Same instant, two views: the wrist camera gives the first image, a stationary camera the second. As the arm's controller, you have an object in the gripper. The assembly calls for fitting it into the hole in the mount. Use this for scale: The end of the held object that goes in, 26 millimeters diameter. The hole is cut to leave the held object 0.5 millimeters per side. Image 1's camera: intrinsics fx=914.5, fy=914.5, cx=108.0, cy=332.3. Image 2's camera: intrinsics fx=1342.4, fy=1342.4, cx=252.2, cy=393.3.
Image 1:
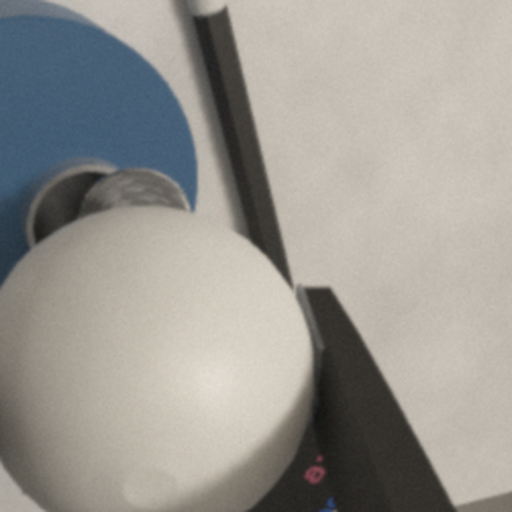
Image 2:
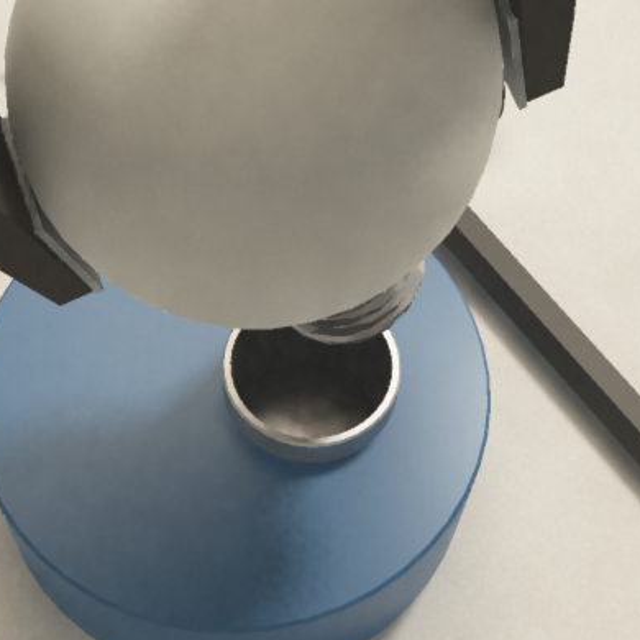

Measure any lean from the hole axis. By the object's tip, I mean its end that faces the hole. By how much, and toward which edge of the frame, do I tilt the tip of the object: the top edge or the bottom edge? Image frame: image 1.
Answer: 5° toward the bottom edge
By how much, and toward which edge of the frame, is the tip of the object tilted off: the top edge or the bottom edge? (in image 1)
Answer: 5° toward the top edge
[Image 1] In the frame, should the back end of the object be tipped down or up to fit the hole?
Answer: up
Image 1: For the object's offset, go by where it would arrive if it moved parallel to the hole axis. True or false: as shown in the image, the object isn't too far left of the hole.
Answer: True
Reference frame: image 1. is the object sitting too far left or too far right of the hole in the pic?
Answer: too far right
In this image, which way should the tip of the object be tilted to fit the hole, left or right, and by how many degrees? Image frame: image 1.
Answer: Left, 16 degrees
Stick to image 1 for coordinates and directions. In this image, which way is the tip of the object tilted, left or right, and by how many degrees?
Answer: Right, 16 degrees
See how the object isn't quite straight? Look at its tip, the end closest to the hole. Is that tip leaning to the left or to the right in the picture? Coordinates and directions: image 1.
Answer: Right
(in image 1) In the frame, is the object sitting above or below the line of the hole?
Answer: Above
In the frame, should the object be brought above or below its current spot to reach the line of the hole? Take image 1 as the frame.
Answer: Below
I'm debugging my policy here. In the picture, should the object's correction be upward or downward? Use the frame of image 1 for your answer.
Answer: Downward
